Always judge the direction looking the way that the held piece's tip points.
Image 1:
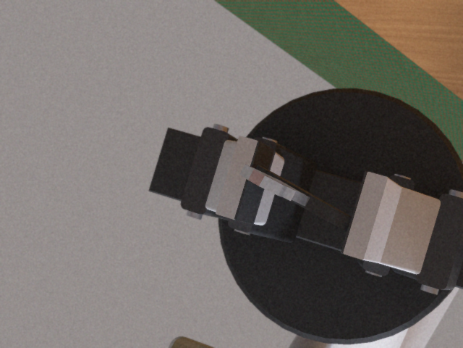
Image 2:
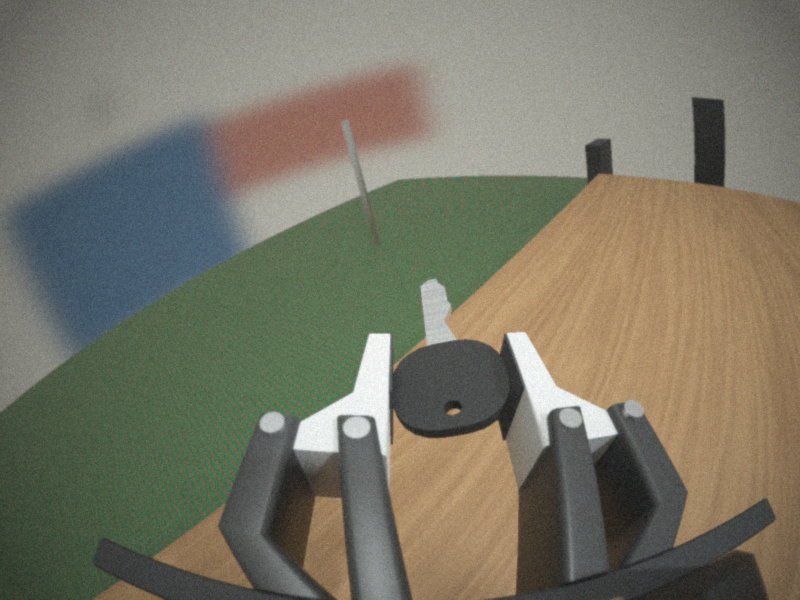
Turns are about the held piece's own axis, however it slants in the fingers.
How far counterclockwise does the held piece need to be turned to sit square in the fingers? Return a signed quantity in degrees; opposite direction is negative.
-13
